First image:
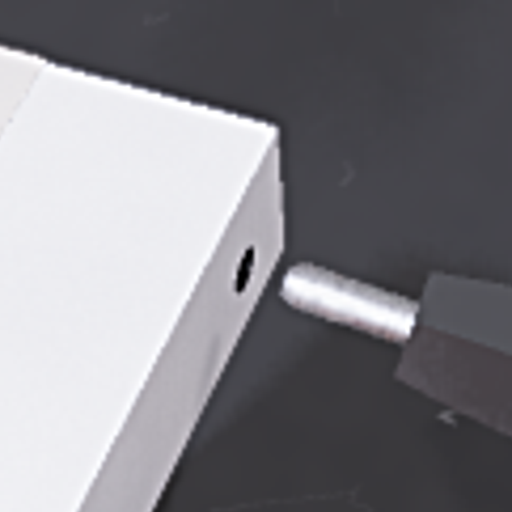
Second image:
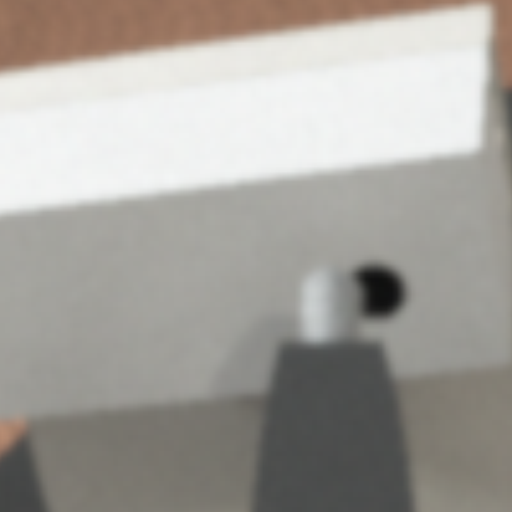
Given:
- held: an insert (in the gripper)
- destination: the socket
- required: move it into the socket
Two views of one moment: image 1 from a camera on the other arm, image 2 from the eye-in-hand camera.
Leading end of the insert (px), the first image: [286, 280]
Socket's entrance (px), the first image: [244, 270]
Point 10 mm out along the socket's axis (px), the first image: [324, 293]
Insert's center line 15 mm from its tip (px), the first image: [410, 323]
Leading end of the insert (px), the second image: [331, 282]
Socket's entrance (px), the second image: [375, 292]
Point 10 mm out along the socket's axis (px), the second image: [367, 340]
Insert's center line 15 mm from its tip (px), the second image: [332, 386]
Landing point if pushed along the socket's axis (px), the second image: [337, 252]
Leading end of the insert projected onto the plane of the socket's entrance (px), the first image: [233, 264]

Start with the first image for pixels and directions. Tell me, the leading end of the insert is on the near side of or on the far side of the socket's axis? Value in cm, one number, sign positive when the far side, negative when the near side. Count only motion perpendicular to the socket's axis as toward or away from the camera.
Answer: -0.53

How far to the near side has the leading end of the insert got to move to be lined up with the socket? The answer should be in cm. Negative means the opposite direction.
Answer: -0.53

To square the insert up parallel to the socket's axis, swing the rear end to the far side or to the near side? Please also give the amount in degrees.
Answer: 11° to the near side

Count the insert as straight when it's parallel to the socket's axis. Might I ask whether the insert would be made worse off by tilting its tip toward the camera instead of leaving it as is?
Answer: Yes
